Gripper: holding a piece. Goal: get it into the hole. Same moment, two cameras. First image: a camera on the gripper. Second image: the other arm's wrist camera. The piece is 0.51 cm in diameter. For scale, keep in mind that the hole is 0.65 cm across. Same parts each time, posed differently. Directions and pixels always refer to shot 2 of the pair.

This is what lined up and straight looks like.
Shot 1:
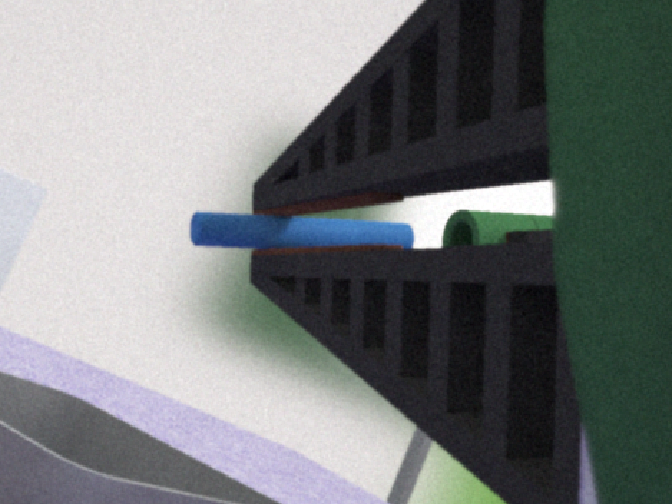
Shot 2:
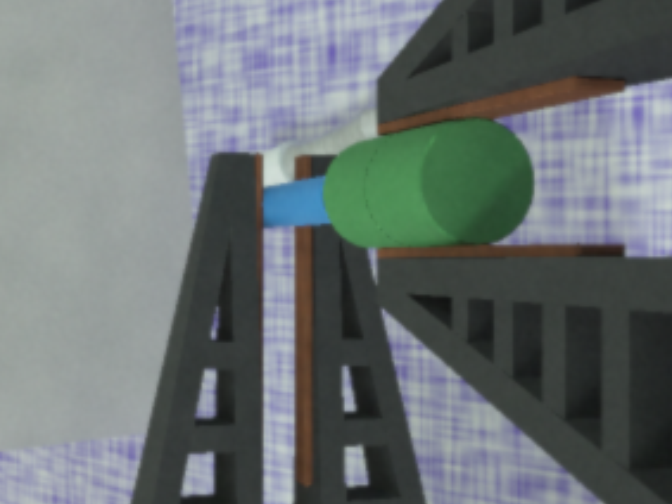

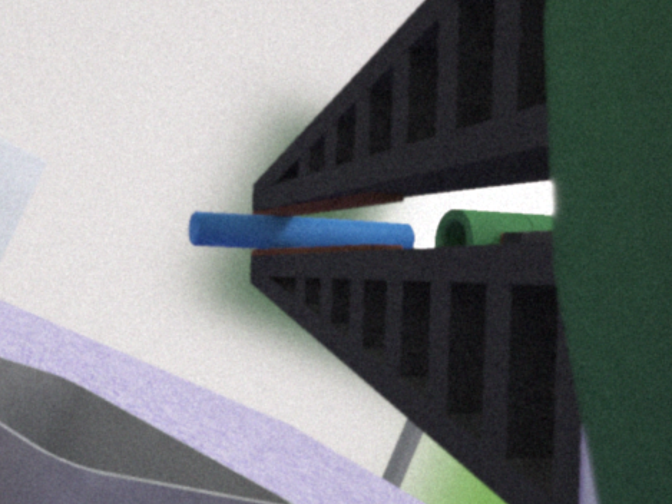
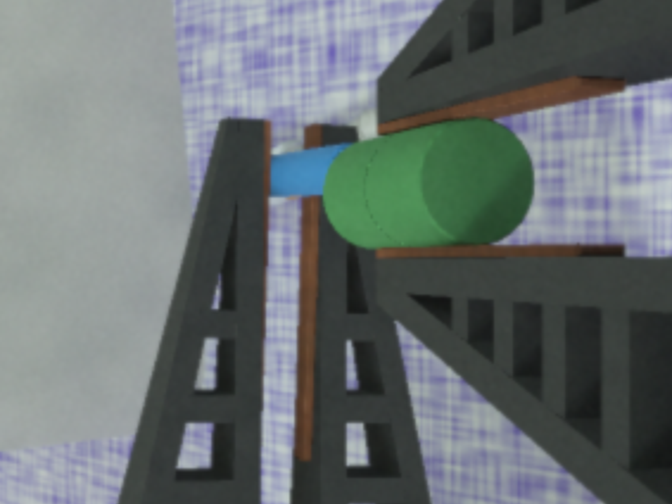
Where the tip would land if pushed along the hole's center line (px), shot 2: x=373, y=164
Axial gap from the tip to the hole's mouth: 6.2 mm

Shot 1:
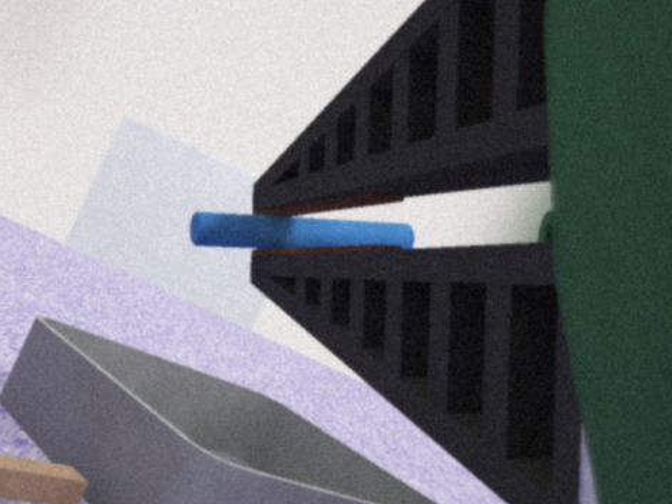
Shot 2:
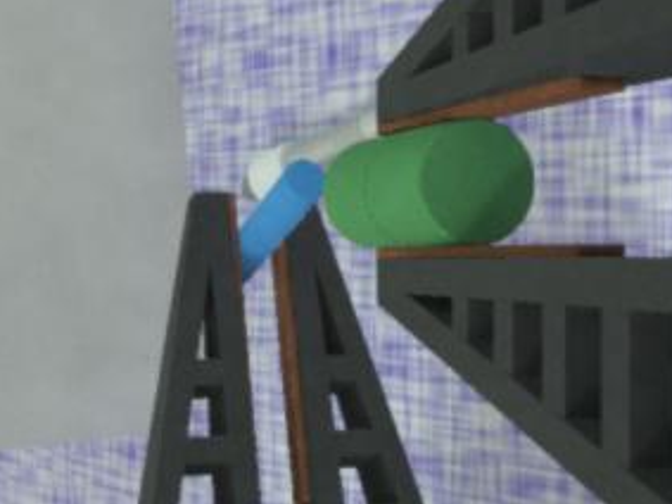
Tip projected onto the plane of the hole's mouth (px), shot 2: x=375, y=167
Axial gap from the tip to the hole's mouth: 21.9 mm

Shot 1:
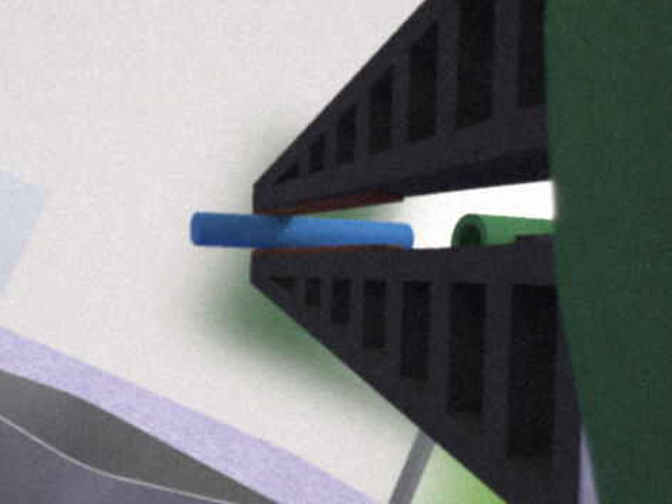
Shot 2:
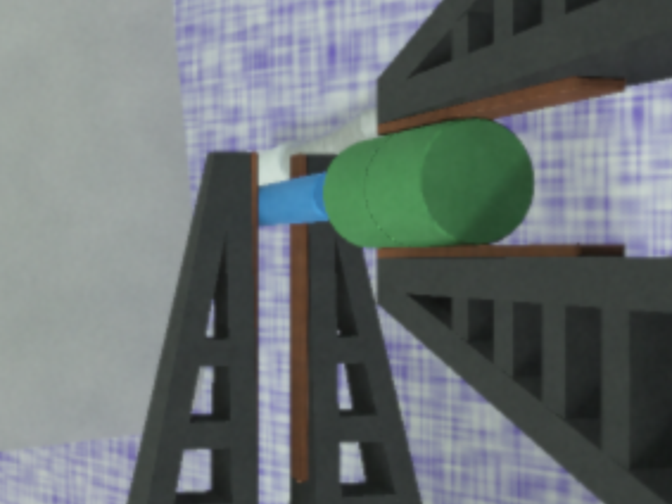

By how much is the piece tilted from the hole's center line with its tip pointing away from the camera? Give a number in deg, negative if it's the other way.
-1
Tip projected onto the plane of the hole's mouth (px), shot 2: x=371, y=190
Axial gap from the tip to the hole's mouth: 11.1 mm

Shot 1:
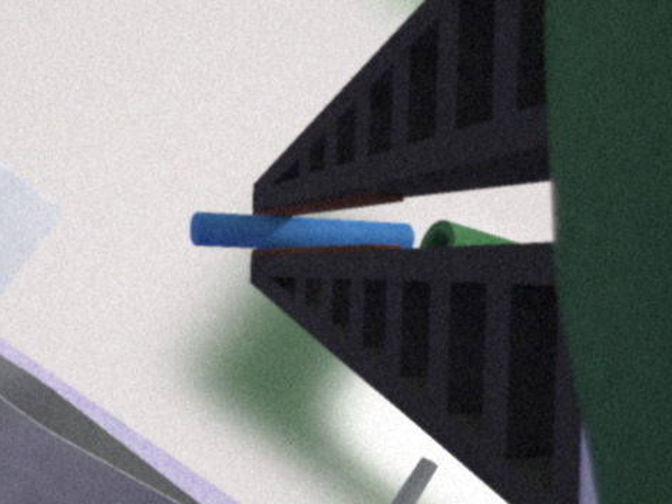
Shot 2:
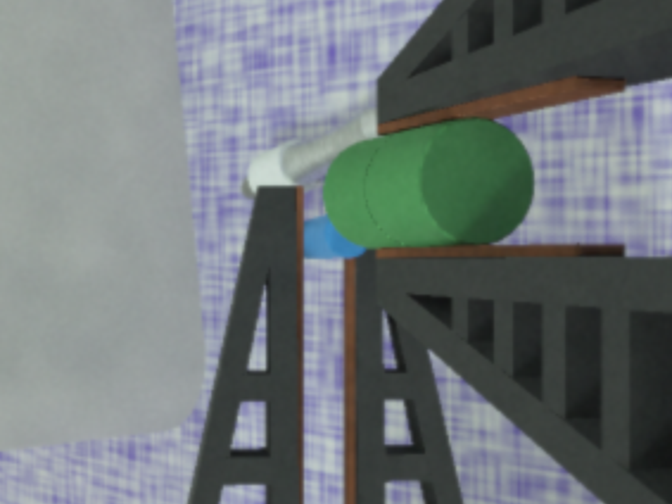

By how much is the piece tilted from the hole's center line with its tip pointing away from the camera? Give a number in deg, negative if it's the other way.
-12
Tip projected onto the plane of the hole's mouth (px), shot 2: x=375, y=231
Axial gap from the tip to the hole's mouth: 7.6 mm

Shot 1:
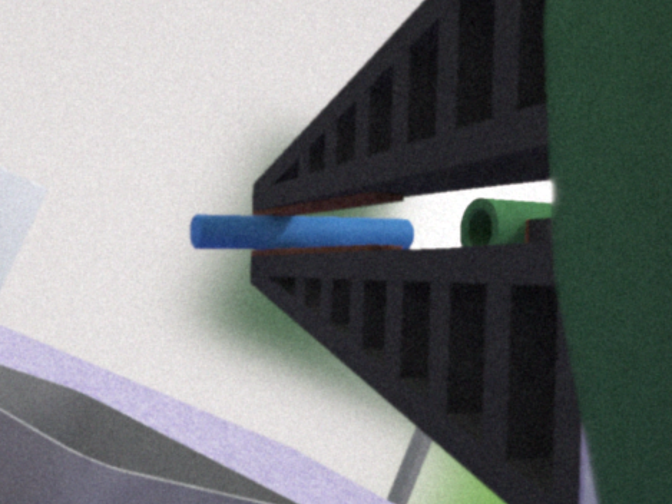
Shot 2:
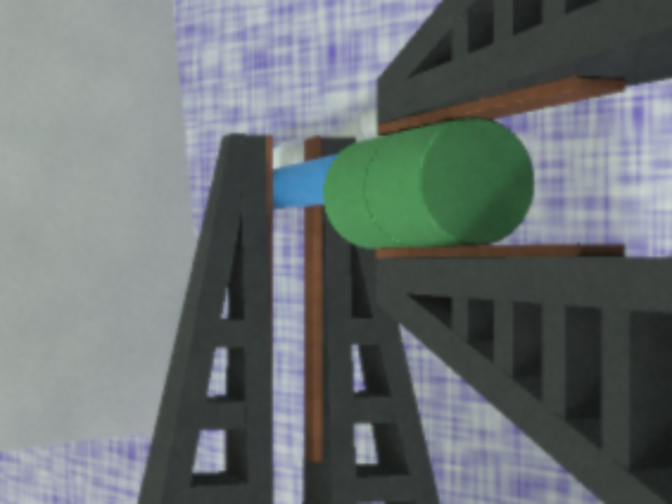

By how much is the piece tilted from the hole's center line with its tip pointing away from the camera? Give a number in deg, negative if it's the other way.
-2
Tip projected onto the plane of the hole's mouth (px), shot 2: x=385, y=170
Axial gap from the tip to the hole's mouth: 11.6 mm
